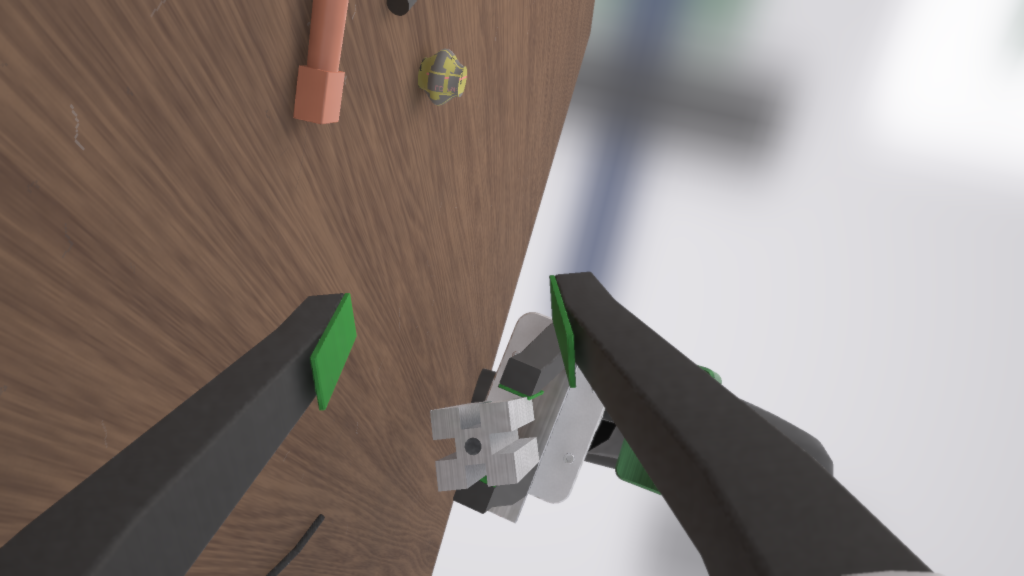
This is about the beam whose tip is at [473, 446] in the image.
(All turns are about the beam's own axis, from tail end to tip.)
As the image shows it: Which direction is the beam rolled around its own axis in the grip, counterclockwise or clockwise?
Counterclockwise
